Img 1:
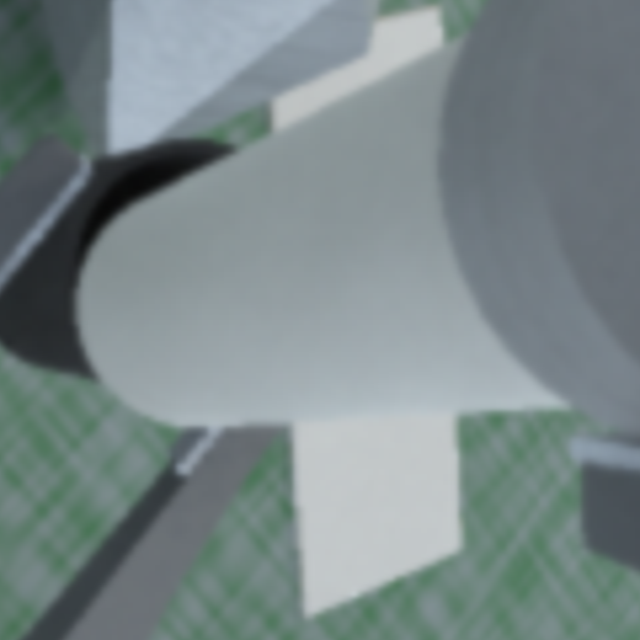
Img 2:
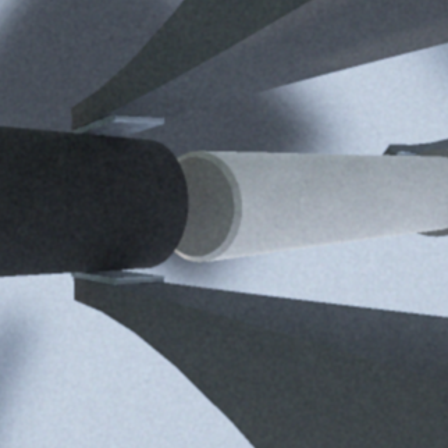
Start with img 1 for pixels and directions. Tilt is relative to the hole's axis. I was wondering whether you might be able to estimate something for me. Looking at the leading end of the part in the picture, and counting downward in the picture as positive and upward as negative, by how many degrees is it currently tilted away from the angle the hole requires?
+4°
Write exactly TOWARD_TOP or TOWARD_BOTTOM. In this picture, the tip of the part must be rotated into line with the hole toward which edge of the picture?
TOWARD_TOP
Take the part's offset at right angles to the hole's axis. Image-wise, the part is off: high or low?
Low
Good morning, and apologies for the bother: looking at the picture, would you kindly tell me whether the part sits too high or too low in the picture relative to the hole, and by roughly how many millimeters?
Too low, by 4.1 mm
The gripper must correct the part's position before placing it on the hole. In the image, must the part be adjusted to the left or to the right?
To the right
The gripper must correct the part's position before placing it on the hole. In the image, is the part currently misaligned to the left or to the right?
To the left
